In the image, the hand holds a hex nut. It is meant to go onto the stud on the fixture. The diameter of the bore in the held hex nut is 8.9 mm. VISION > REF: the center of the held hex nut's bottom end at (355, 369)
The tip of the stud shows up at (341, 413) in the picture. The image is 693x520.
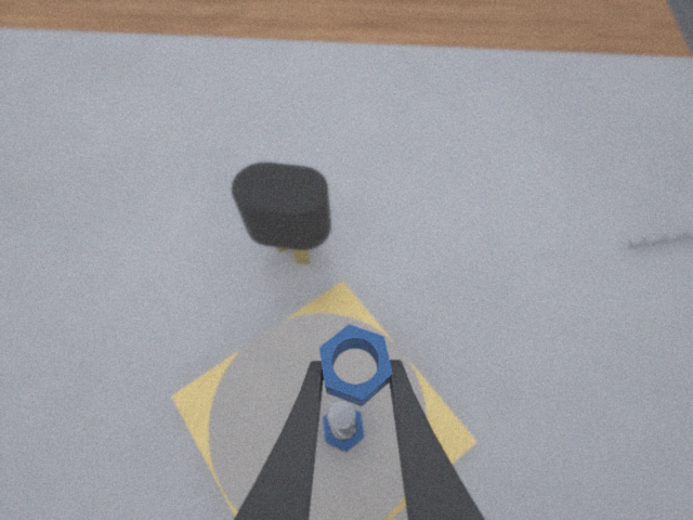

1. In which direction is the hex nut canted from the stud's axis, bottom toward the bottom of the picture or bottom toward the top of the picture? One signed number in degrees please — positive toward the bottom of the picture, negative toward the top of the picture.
0
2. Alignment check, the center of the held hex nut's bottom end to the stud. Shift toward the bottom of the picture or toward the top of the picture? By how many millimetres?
2 mm down
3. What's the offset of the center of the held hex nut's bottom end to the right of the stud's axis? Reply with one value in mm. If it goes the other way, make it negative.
4
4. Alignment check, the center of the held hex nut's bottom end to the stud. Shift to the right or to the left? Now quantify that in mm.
4 mm left
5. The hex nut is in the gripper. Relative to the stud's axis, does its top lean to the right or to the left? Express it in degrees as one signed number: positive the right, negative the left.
1
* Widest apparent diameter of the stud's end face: 29 px
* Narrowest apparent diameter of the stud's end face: 27 px
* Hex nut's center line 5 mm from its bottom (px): (355, 362)
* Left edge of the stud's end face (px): (327, 413)
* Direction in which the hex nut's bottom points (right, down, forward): [0.01, 0.49, 0.87]
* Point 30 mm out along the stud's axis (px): (336, 389)
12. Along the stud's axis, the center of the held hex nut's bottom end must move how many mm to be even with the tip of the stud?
Can't tell exactly from nearly end-on: probably 32 to 46 mm. A look from the side would help.
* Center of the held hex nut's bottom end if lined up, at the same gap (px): (335, 379)
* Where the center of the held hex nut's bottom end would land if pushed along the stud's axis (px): (355, 406)
